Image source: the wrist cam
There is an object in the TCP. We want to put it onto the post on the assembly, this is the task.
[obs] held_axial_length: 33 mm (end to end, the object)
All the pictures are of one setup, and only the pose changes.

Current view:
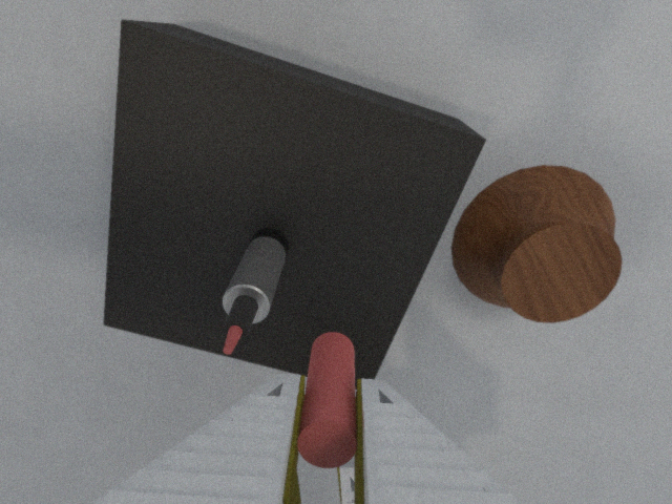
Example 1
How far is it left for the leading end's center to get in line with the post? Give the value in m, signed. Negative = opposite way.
+0.027
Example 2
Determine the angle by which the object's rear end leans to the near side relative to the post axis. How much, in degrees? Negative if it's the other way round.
+9
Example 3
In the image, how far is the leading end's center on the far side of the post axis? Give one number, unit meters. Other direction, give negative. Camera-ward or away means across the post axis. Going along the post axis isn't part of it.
-0.009
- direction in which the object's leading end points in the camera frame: [0.03, -0.31, 0.95]

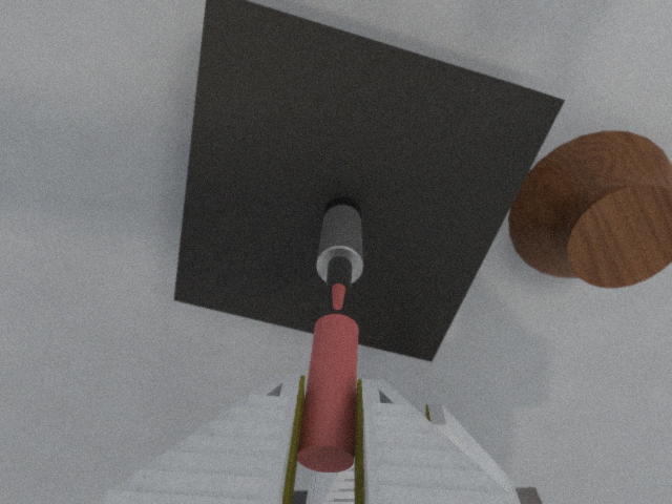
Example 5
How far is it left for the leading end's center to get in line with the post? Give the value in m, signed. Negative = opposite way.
0.000
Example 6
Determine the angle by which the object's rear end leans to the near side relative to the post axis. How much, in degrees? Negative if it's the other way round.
-11
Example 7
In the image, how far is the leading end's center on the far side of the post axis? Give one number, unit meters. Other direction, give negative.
0.000
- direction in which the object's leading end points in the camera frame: [0.07, -0.63, 0.78]

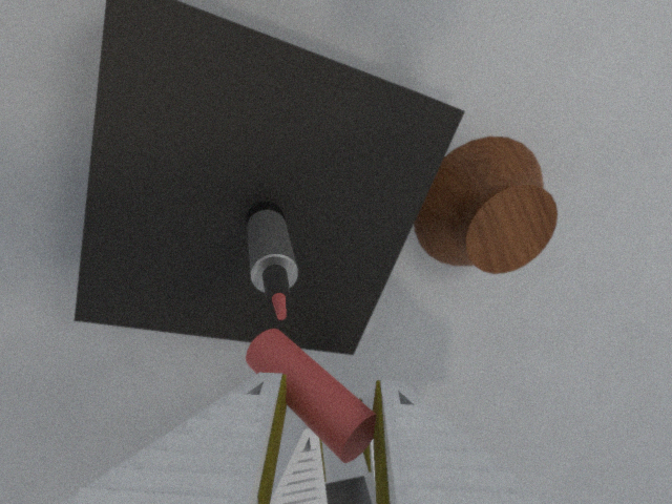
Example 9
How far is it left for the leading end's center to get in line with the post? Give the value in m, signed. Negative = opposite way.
-0.005
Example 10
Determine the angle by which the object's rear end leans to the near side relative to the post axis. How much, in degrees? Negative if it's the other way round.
-5
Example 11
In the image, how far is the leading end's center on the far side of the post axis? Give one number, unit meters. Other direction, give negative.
-0.001
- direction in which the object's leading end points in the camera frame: [-0.68, -0.41, 0.61]
